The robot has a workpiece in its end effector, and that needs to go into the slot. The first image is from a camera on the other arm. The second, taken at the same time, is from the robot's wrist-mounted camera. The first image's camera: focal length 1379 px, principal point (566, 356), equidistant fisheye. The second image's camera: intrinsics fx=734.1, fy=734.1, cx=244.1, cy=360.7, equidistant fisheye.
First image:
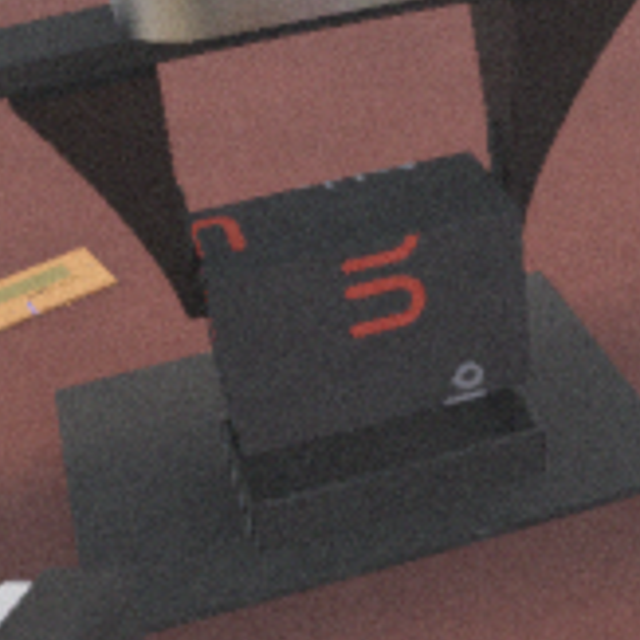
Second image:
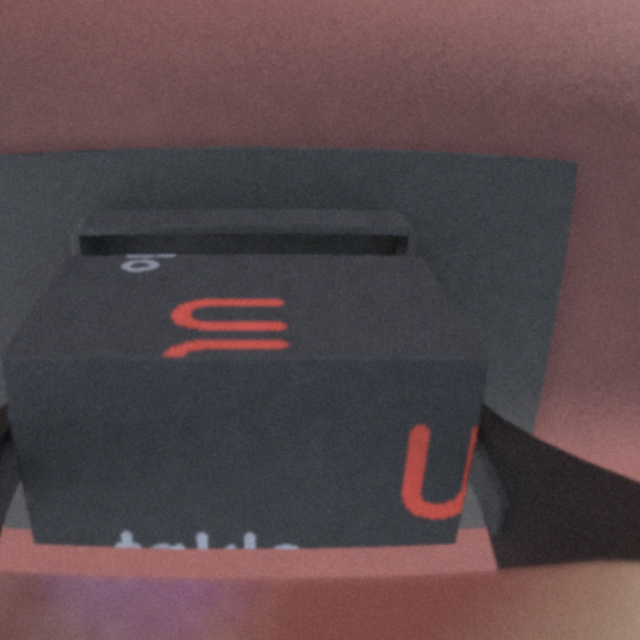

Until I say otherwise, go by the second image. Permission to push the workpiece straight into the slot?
Yes. It's lined up and straight, so slide it straight in.
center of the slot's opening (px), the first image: (377, 424)
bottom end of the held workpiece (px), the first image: (371, 381)
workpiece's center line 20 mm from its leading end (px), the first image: (359, 298)
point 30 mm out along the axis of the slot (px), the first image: (360, 302)
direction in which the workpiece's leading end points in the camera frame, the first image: [0.04, 0.83, 0.56]
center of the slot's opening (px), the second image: (243, 310)
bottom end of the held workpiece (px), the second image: (244, 334)
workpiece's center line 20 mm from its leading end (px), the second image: (244, 389)
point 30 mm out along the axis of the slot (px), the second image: (244, 385)
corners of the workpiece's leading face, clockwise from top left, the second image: (68, 255), (420, 255), (405, 407), (84, 407)
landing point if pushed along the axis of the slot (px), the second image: (244, 310)
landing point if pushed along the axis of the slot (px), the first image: (377, 424)
